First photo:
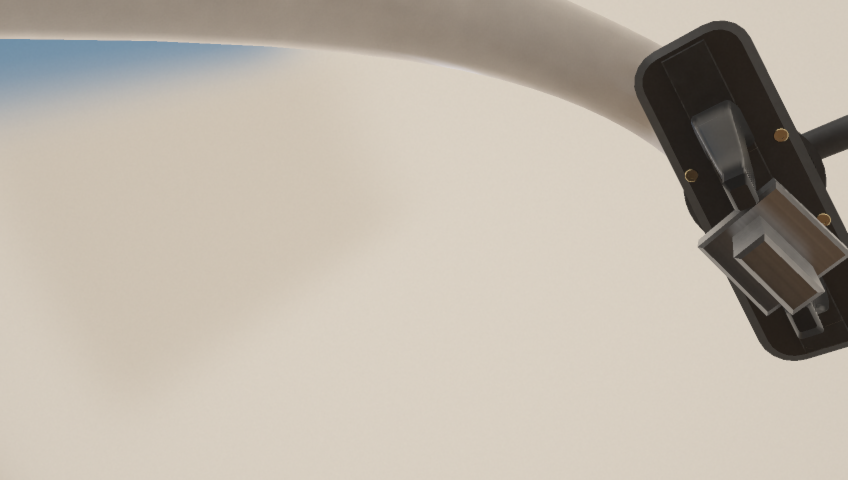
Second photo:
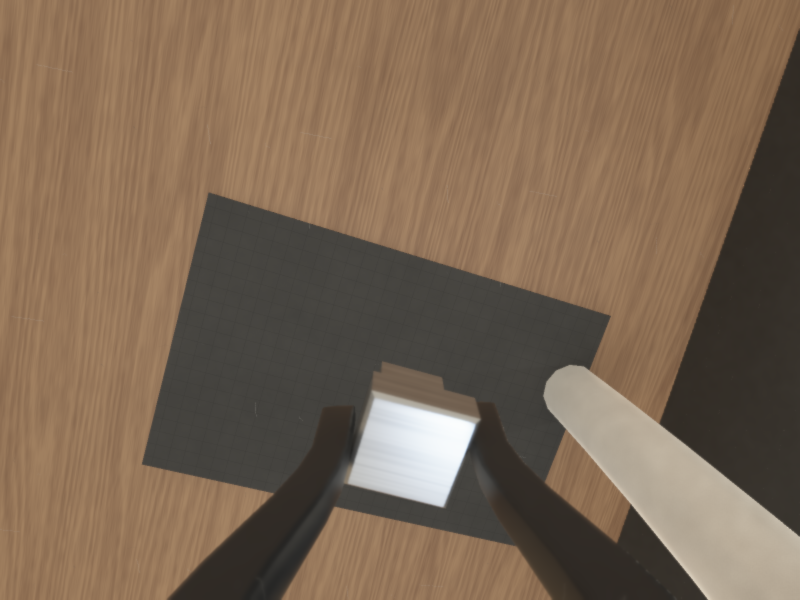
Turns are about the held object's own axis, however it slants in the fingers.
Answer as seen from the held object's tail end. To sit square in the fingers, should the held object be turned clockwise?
No
